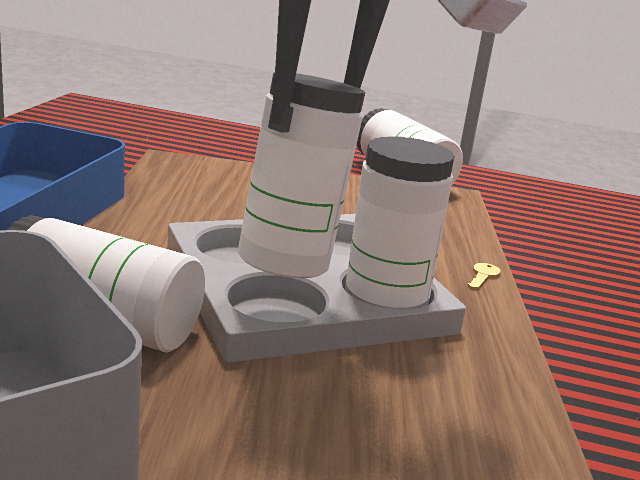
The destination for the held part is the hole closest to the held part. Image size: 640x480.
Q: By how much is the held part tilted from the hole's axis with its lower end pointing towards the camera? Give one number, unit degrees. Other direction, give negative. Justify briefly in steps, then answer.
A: Lower end at (283, 261)
50 mm back along its center line: (298, 187)
If it were straight, that would be at (290, 188)
The difference has a component of 3.0 px farther from the camera
At about 0.56 px/mm, that's 3.0 / 0.56 = 5.4 mm
Its rear end leans asin(5.4 / 50) = 6° that way, so its lower end points closer to the camera
Answer: 6
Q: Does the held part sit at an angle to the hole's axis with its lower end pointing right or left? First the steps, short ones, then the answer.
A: Lower end at (283, 261)
50 mm back along its center line: (298, 187)
If it were straight, that would be at (290, 188)
The difference has a component of 7.4 px right
At about 1.61 px/mm, that's 7.4 / 1.61 = 4.6 mm
Its rear end leans asin(4.6 / 50) = 5° that way, so its lower end points left
Answer: left
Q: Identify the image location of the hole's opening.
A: (277, 295)
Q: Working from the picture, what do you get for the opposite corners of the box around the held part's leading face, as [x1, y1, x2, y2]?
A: [240, 245, 325, 278]
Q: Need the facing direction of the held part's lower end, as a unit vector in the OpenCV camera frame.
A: [-0.20, 0.93, 0.29]
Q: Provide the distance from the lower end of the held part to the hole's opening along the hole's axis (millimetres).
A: 25.8 mm
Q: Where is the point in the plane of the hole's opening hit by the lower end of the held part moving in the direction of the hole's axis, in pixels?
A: (279, 296)
